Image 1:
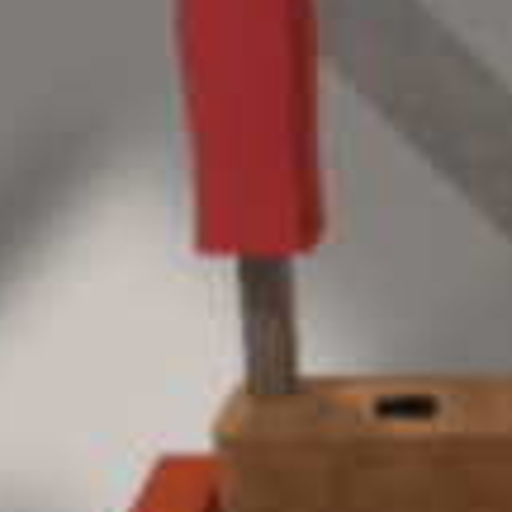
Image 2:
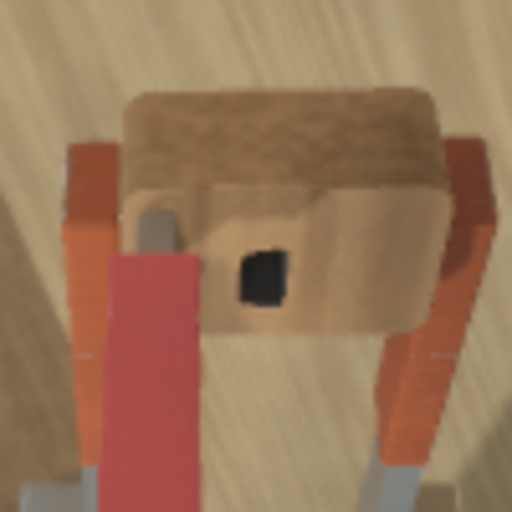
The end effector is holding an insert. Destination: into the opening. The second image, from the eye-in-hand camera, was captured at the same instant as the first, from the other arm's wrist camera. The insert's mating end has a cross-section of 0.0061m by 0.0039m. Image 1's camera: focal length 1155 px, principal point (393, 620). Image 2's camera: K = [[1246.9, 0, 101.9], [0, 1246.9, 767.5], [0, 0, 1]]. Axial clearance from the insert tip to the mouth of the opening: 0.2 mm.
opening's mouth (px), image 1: (406, 406)
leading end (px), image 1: (273, 388)
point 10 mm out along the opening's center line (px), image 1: (405, 277)
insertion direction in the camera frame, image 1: [0.01, 0.90, 0.44]
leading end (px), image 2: (155, 236)
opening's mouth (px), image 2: (262, 279)
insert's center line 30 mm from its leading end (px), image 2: (150, 457)
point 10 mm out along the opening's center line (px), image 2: (266, 346)
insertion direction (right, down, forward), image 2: [0.03, -0.86, 0.51]
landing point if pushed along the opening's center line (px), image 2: (155, 234)
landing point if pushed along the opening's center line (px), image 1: (273, 389)
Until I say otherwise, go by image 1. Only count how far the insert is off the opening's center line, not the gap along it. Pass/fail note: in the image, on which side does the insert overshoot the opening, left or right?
Left
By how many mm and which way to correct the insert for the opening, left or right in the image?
10.6 mm right
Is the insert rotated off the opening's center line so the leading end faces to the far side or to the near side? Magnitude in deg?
0 deg
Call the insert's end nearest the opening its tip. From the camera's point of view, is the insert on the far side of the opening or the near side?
The far side
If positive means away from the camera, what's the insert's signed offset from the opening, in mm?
+6.2 mm
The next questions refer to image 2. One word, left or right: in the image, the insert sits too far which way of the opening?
left
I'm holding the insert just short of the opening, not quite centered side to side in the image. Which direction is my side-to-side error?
Leftward.
